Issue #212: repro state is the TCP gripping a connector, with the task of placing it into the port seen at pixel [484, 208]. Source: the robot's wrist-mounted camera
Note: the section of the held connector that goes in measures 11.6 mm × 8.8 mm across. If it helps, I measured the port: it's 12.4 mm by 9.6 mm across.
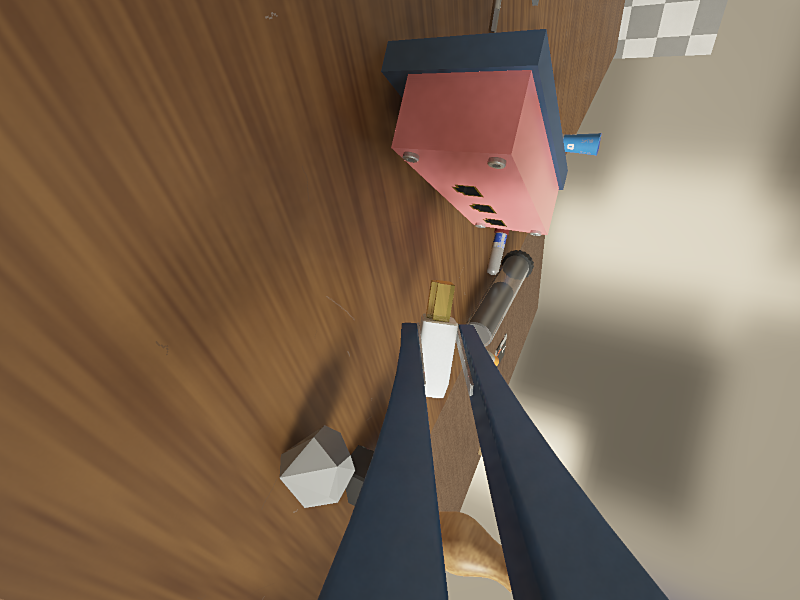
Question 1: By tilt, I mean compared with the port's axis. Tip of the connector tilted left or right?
Left
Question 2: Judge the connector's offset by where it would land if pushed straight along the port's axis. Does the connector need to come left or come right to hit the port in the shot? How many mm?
Right, 9.3 mm
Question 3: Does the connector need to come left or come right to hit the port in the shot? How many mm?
Right, 9.3 mm
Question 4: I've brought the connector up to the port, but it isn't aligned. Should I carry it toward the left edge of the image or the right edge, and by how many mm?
The right edge, 9.3 mm
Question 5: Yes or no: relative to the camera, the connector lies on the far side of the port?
No
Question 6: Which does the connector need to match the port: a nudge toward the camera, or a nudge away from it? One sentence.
It needs a nudge away from the camera.
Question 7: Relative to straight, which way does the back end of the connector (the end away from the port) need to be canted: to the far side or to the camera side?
Camera side
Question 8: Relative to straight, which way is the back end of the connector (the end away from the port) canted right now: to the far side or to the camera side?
Far side
